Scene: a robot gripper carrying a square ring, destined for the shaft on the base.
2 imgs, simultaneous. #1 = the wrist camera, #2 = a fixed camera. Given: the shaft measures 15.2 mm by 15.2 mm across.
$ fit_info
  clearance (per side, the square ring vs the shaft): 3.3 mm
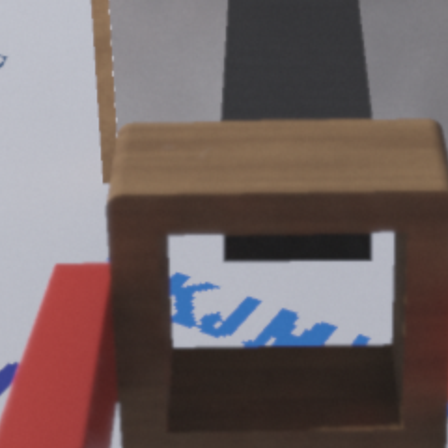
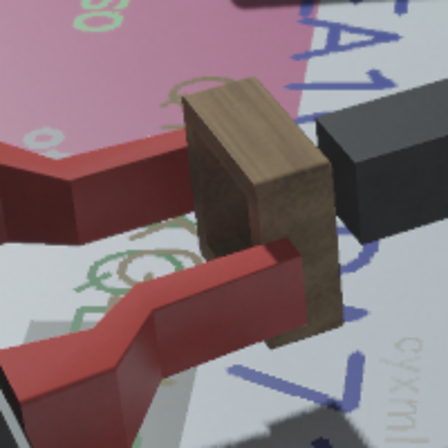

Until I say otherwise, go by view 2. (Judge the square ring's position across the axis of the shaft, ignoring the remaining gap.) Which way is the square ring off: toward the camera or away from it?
Away from the camera, 3 mm.
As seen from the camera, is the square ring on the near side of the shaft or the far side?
far
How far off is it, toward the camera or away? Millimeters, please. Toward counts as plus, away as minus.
-3 mm
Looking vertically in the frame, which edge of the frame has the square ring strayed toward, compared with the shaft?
The bottom edge
